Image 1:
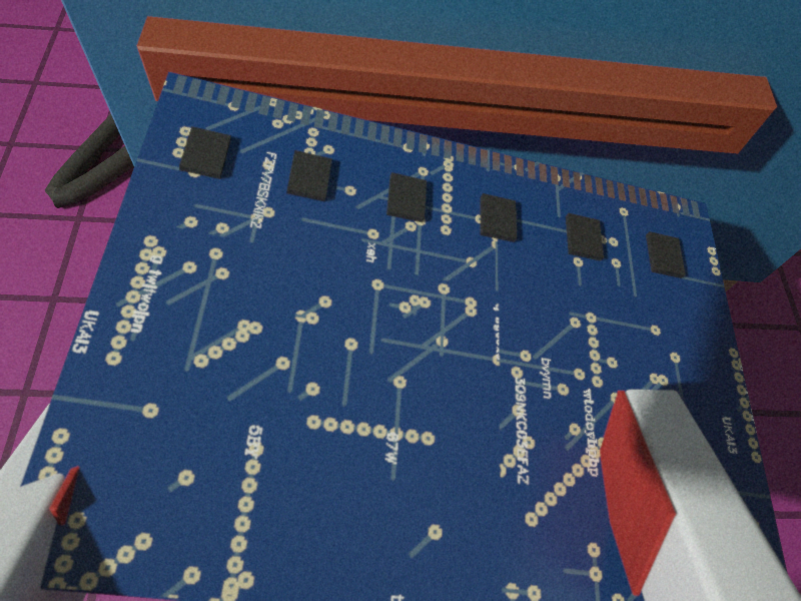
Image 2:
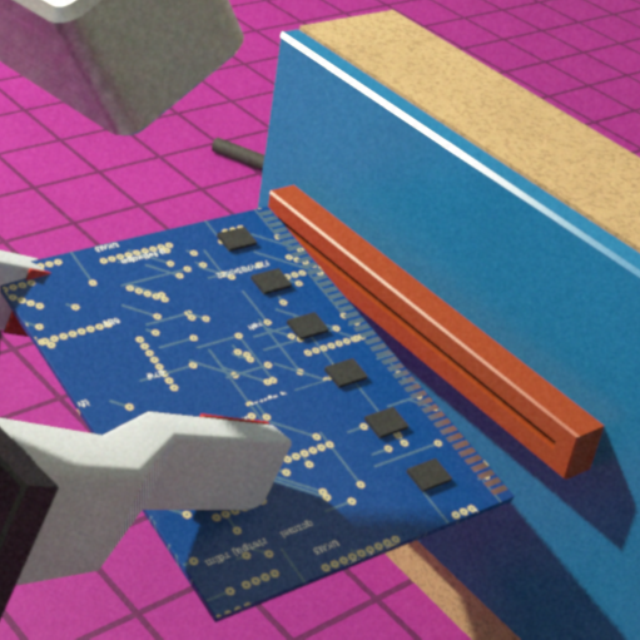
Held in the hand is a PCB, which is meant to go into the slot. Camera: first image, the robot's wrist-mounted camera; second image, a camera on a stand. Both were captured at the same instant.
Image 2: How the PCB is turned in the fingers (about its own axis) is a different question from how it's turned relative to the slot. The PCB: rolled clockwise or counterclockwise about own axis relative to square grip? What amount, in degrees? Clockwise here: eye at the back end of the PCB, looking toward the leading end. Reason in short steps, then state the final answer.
Across its leading end, its midline runs from (272, 214) to (507, 490)
Square in the fingers, that would run from (265, 253) to (521, 449)
So it's rolled about 14° clockwise
Answer: 14° clockwise
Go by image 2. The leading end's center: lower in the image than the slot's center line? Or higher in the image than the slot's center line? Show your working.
Leading end at (380, 341), slot at (402, 321)
Gap along the axis ≈ 5.6 mm
Pushed straight in, it lands at (401, 334)
Its miss has a component of 11.6 px down in the image
Scale that way ≈ 4.84 px/mm
Offset = 11.6 / 4.84 = 2.4 mm
Answer: lower
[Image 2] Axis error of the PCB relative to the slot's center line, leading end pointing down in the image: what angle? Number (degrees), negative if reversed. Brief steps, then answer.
Leading end at (380, 341)
50 mm back along its center line: (171, 406)
If it were straight, that would be at (175, 410)
The difference has a component of 5.7 px up in the image
At about 5.37 px/mm, that's 5.7 / 5.37 = 1.1 mm
Its back end leans asin(1.1 / 50) = 1° that way, so its leading end points down in the image
Answer: 1
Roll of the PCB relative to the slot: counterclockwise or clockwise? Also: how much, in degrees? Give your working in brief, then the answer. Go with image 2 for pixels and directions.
Across its leading end, its midline runs from (272, 214) to (507, 490)
Matched to the slot, that would run from (267, 241) to (517, 462)
So it's rolled about 10° clockwise
Answer: 10° clockwise
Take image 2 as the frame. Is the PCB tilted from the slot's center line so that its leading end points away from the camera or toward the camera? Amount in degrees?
1° toward
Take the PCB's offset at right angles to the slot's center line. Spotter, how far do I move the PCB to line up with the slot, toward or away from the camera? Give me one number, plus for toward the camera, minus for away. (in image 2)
+1.9 mm
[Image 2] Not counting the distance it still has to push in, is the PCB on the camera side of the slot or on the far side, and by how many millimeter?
On the far side, 1.9 mm.
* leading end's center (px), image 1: (459, 145)
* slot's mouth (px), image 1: (460, 105)
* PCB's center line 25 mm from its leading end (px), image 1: (456, 281)
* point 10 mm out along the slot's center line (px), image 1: (461, 153)
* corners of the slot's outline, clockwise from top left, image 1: (185, 75), (723, 125), (717, 134), (188, 85)
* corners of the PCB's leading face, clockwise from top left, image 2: (273, 211), (508, 487), (505, 492), (272, 217)
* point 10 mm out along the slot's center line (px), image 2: (365, 334)
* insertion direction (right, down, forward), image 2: [0.80, -0.24, 0.54]
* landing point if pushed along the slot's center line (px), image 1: (459, 119)
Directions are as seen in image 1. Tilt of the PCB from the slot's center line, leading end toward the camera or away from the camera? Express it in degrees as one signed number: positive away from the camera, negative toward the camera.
0
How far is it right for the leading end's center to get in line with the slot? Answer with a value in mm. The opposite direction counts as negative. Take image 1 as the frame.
0.2
